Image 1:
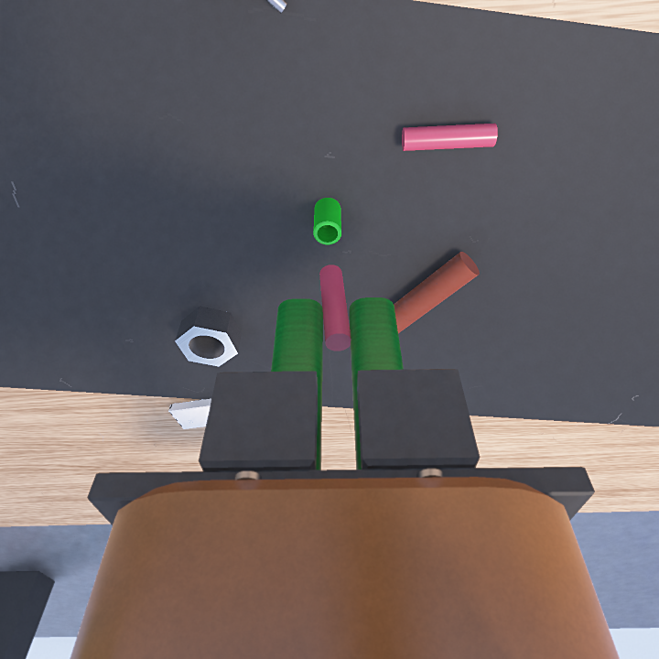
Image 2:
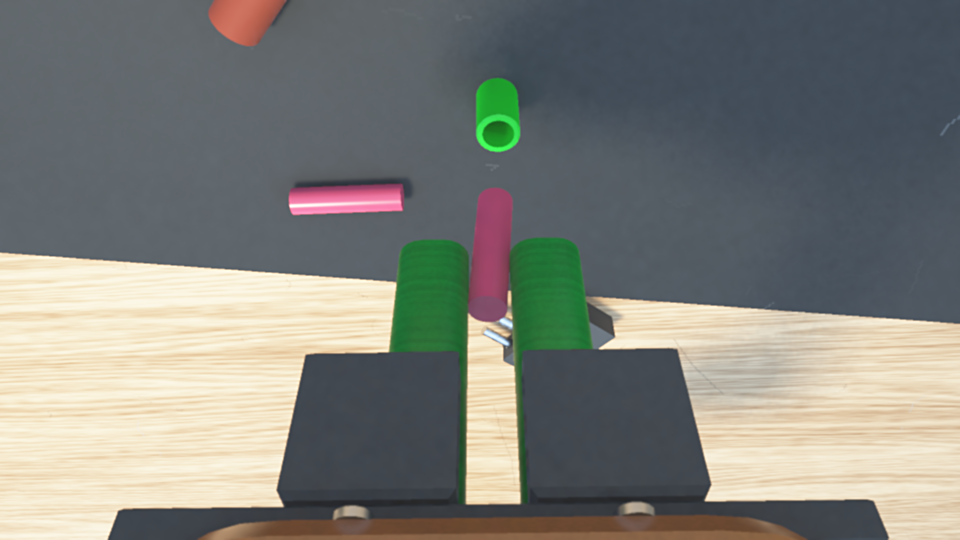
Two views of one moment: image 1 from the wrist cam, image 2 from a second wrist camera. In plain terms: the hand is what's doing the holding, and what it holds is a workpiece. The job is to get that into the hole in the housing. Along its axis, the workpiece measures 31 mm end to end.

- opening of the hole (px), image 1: (327, 233)
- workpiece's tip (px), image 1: (330, 273)
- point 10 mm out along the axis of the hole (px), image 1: (327, 250)
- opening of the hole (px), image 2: (498, 134)
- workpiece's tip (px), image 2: (495, 201)
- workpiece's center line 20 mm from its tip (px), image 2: (490, 267)
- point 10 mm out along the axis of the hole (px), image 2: (499, 159)
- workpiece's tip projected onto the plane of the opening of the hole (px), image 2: (493, 137)
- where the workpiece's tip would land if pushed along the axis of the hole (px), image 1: (330, 232)
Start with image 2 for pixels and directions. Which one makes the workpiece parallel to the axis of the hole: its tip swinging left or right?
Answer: left
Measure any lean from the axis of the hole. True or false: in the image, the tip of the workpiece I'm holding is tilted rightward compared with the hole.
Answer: True
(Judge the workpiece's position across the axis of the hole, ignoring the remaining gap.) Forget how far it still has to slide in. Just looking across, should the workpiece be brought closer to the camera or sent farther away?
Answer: closer
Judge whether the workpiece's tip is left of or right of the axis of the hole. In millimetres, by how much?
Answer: 1 mm left
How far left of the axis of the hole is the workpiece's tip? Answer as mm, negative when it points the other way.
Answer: 1
